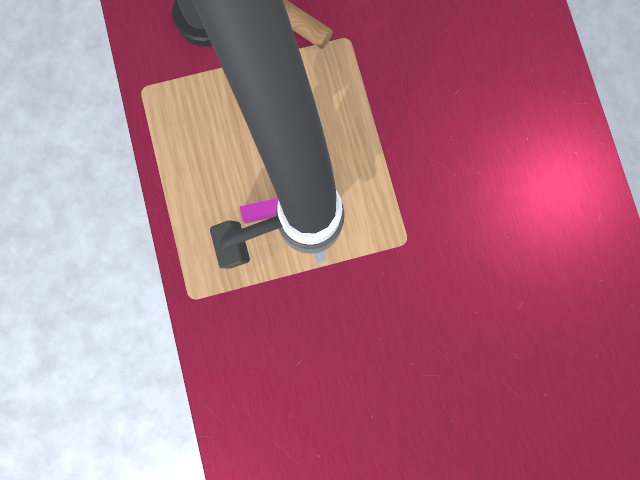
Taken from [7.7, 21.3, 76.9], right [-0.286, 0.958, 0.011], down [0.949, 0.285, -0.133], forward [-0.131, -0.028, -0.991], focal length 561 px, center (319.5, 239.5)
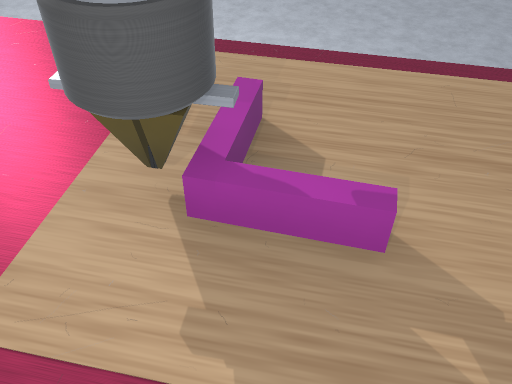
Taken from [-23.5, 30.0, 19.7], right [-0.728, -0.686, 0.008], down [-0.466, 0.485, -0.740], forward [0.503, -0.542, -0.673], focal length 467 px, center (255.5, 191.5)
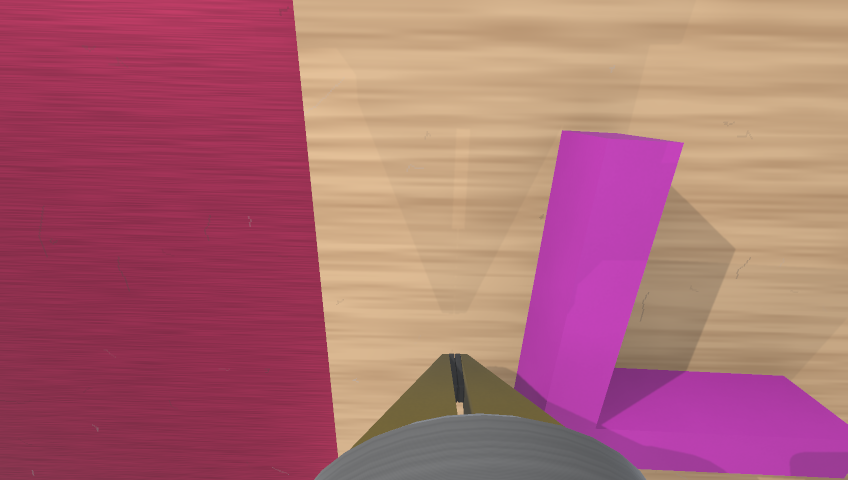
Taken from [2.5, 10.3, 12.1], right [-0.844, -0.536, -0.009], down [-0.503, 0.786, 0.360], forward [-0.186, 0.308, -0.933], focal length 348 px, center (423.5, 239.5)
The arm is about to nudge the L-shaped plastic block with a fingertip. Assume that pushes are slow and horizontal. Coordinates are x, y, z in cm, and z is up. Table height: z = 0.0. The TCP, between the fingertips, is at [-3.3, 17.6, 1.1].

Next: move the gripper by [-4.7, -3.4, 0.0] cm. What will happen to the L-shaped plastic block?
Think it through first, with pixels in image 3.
The push goes from [454, 360] to [605, 355].
In image 3, it goes mostly right.
The center of mass is at [631, 361]. Projected to the push's height, it's at [625, 353].
The push's line passes through the center of mass.
Pushing right, through the center of mass, slides it with almost no turn.
Answer: It slides along with almost no turn.

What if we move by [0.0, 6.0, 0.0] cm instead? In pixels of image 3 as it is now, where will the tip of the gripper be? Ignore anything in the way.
[378, 452]

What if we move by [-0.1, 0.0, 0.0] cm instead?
[455, 361]

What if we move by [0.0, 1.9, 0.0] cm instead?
[427, 392]

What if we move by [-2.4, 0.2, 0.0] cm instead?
[500, 391]
